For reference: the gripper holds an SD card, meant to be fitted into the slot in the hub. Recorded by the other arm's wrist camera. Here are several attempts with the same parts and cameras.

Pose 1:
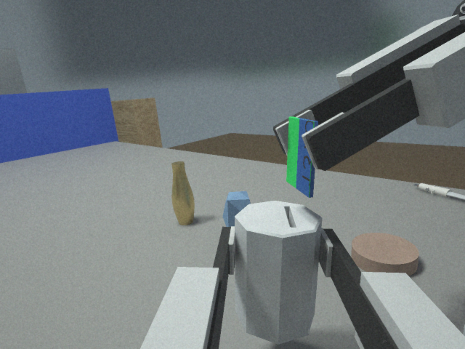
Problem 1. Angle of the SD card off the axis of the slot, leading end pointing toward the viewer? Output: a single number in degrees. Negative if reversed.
0
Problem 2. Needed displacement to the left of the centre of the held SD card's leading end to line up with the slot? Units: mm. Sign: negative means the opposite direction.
3.3

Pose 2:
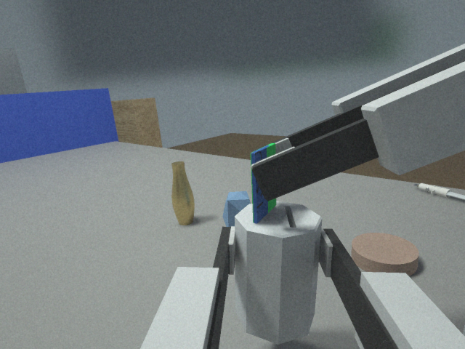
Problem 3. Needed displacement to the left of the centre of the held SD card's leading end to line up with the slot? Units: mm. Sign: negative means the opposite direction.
-11.5

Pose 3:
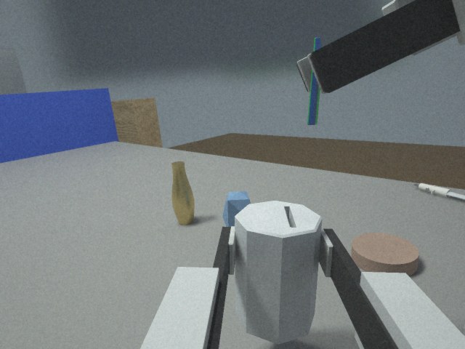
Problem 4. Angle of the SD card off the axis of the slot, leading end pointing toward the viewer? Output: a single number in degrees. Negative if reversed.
5
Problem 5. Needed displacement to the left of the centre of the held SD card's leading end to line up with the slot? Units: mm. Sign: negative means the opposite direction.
7.7

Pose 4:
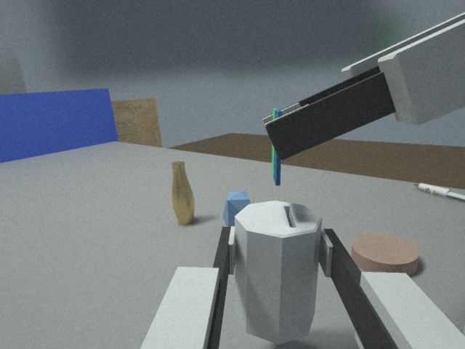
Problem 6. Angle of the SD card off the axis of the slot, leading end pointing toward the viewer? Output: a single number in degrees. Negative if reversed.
1
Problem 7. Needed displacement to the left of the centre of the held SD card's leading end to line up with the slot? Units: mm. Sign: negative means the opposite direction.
-7.4
